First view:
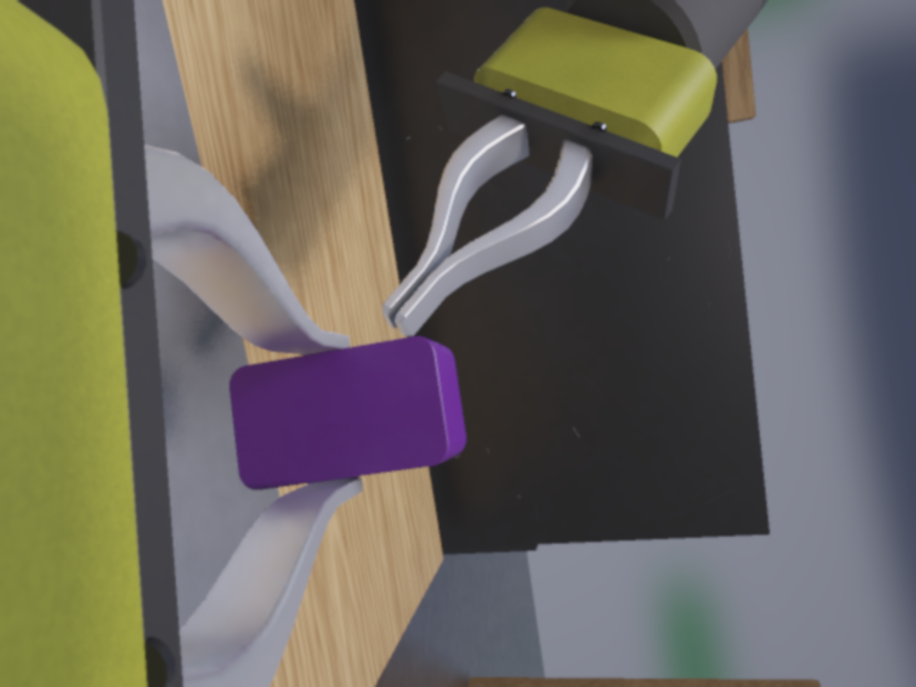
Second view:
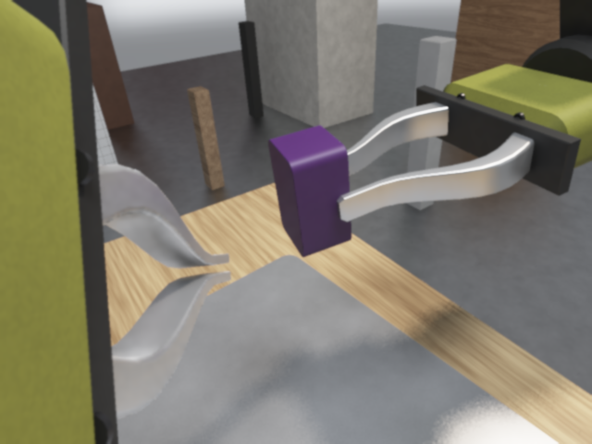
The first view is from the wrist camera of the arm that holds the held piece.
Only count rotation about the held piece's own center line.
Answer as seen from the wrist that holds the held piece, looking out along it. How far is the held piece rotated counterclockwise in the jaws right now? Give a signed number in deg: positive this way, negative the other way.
3
